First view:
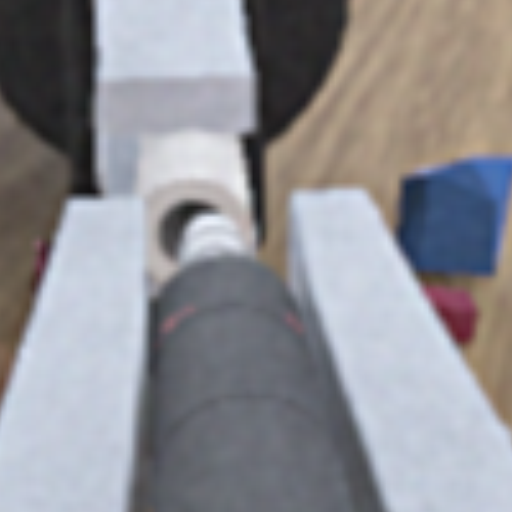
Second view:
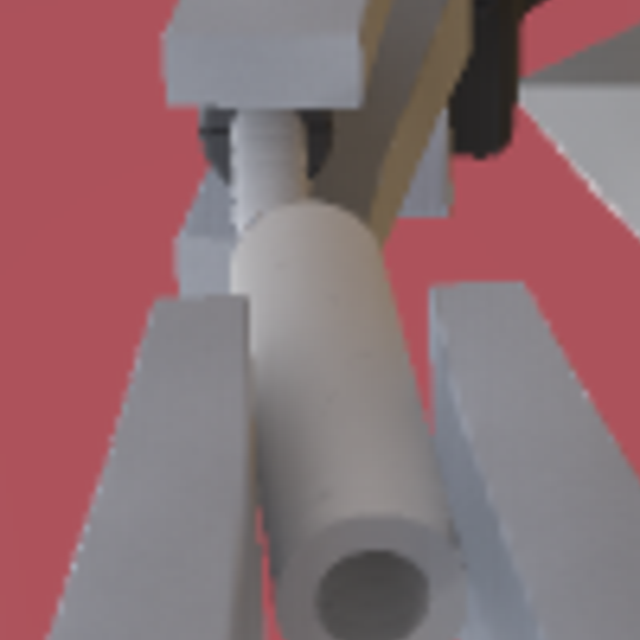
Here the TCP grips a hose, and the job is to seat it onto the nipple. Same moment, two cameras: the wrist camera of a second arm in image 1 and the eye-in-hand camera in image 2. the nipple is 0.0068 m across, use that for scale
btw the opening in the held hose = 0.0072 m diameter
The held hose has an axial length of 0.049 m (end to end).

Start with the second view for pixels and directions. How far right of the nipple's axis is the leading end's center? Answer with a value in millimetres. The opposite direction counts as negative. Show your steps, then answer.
Leading end at [306, 272], nipple at [275, 239]
Gap along the axis ≈ 10.9 mm
Pushed straight on, it lands at [301, 221]
Its miss has a component of 27.3 px right
Scale that way ≈ 12.02 px/mm
Offset = 27.3 / 12.02 = 2.3 mm
Final answer: +2.3

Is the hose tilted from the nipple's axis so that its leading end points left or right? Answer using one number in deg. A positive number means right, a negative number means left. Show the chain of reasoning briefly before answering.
Leading end at [306, 272]
30 mm back along its center line: [342, 450]
If it were straight, that would be at [324, 442]
The difference has a component of 17.7 px right
At about 14.61 px/mm, that's 17.7 / 14.61 = 1.2 mm
Its tail end leans asin(1.2 / 30) = 2° that way, so its leading end points left
Final answer: -2

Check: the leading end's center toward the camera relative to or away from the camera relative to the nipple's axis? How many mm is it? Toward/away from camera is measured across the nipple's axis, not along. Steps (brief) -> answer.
The second view: leading end at [306, 272], nipple at [275, 239]
The first view: leading end at [192, 234], nipple at [211, 241]
Let g be the gap along the axis, d the offset away from the second view's camera, and s the offset to the right in the second view
s ≈ 2.3 mm
In the second view it looks 2.7 mm out along the axis: 0.38 g + 0.93 d - 0.01 s = 2.7
In the first view it looks -1.8 mm across the axis (right is positive): 0.99 d - 0.16 s = -1.8
Solving: g = 10.7 mm, d = -1.4 mm
Final answer: toward, 1.4 mm

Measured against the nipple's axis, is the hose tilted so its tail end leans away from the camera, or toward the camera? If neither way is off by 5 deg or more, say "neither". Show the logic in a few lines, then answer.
If it were straight, the hose would be seen about 23° from end-on
It's seen about 25° from end-on
Its tail end leans 25 - 23 = 2° away from the camera, so its leading end points toward the camera
Final answer: neither
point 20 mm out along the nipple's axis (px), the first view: [204, 190]
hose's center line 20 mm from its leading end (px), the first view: [191, 193]
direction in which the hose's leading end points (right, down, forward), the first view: [-0.01, 0.26, -0.97]
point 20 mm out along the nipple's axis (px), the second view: [283, 338]
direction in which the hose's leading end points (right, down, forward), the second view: [-0.06, -0.47, 0.88]
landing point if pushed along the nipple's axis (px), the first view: [195, 264]

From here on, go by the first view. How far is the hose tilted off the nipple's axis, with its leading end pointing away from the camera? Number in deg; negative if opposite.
-3

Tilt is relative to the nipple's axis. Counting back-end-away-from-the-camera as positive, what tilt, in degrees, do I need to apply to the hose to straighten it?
-3 degrees
